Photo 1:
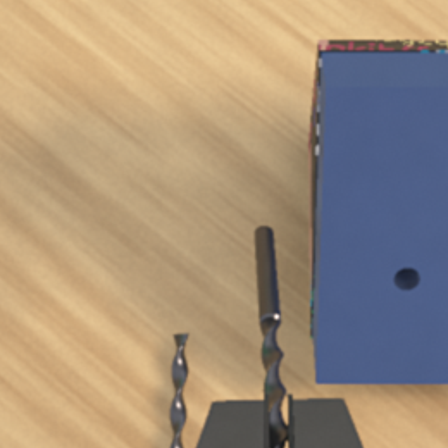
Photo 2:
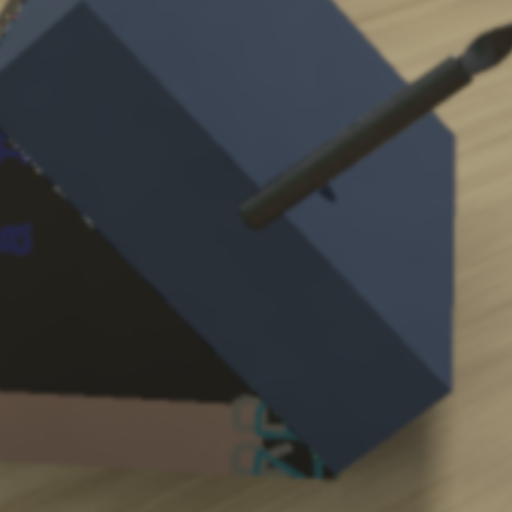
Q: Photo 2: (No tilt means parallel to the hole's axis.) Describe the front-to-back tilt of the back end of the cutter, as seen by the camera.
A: Leaning away from the camera

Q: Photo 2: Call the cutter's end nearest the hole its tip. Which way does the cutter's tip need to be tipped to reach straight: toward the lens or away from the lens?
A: Away from the lens, by 3°.

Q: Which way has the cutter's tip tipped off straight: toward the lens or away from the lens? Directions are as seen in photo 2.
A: Toward the lens, by 3°.

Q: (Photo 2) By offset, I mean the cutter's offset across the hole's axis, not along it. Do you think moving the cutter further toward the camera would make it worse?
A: Yes

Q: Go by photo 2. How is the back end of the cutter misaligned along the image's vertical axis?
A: Tilted down
